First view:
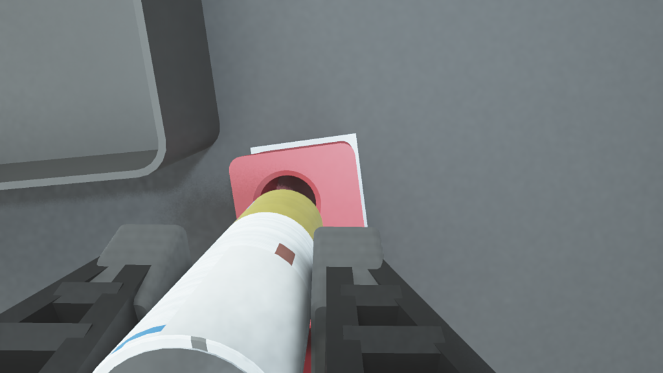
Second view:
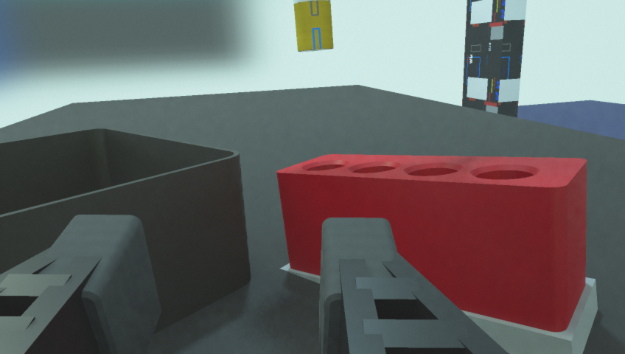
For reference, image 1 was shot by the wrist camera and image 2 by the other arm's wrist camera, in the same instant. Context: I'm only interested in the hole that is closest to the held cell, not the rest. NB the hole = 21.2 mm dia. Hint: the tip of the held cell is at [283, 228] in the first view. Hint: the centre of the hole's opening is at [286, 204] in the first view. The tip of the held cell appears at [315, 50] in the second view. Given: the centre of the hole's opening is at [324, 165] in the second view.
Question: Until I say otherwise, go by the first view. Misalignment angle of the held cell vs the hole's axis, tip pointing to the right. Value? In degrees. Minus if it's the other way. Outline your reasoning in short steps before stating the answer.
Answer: Tip at [283, 228]
50 mm back along its center line: [228, 343]
If it were straight, that would be at [224, 321]
The difference has a component of 3.4 px to the right
At about 8.53 px/mm, that's 3.4 / 8.53 = 0.4 mm
Its tail end leans asin(0.4 / 50) = 0° that way
So: 0
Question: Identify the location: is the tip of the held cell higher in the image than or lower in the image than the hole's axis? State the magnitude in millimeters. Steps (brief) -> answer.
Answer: Tip at [283, 228], hole at [286, 204]
Gap along the axis ≈ 57.9 mm
Pushed straight in, it lands at [305, 193]
Its miss has a component of 11.1 px toward the top of the picture
Scale that way ≈ 2.71 px/mm
Offset = 11.1 / 2.71 = 4.1 mm
So: Higher, 4.1 mm
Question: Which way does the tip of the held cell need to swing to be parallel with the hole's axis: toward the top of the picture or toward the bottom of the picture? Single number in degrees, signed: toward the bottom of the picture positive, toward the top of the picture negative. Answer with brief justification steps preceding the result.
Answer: Tip at [283, 228]
50 mm back along its center line: [228, 343]
If it were straight, that would be at [224, 321]
The difference has a component of 21.6 px toward the bottom of the picture
At about 8.18 px/mm, that's 21.6 / 8.18 = 2.6 mm
Its tail end leans asin(2.6 / 50) = 3° that way, so its tip points toward the top of the picture
So: 3
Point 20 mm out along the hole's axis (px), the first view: [278, 214]
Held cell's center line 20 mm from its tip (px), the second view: [312, 8]
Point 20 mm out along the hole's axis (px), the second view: [320, 126]
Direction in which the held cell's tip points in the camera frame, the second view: [0.08, 0.97, 0.25]
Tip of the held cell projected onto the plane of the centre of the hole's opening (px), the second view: [328, 161]
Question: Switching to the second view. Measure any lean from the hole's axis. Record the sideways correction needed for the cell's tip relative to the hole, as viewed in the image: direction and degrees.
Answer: Right, 2°
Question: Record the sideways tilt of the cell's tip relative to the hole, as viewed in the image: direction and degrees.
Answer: Left, 2°
